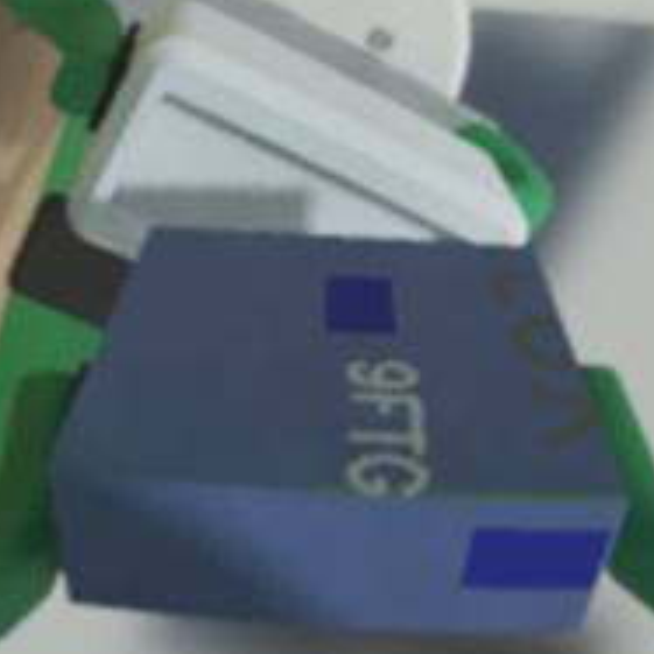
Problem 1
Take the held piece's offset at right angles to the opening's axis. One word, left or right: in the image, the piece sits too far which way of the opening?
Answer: right

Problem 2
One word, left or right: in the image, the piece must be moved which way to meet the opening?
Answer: left

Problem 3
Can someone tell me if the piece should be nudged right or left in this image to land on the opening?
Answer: It should be nudged left.

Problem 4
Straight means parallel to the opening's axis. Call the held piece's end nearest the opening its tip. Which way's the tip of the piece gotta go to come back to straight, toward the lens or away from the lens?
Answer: Toward

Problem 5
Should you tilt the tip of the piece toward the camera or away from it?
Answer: toward

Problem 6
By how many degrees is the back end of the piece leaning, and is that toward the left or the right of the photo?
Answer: 6°, toward the left.

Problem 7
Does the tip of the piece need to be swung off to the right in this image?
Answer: No.

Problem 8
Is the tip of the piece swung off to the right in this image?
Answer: Yes.

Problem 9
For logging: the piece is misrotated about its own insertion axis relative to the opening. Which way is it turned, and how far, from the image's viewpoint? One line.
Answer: counterclockwise 28 degrees

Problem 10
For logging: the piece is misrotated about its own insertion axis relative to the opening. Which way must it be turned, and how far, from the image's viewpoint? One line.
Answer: clockwise 28 degrees
